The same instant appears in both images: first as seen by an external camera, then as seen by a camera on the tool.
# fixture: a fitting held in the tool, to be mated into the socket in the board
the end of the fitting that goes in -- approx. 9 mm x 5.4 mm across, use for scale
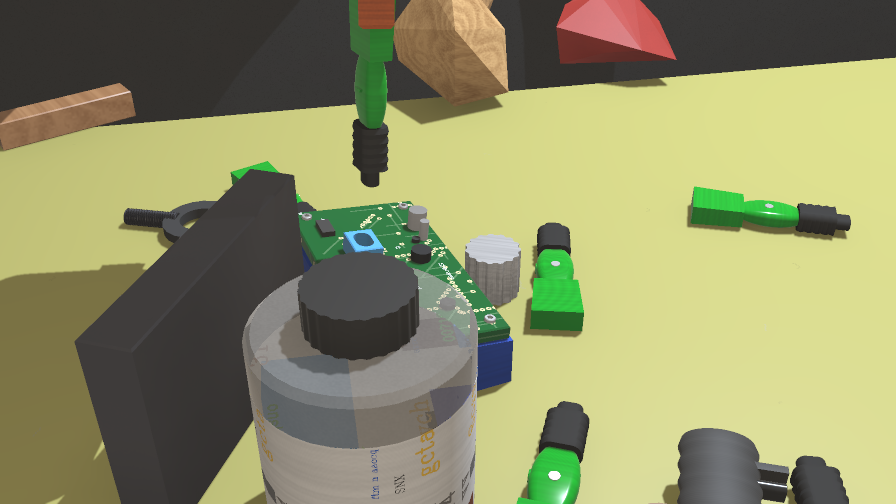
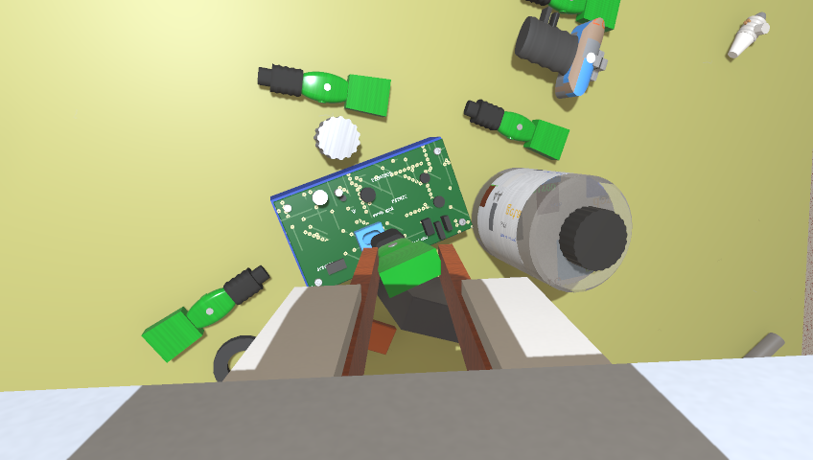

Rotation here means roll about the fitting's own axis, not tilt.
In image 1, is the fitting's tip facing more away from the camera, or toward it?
away
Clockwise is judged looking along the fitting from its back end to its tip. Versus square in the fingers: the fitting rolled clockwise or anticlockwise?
anticlockwise
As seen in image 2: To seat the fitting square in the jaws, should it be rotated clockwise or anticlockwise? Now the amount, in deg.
clockwise, 20°
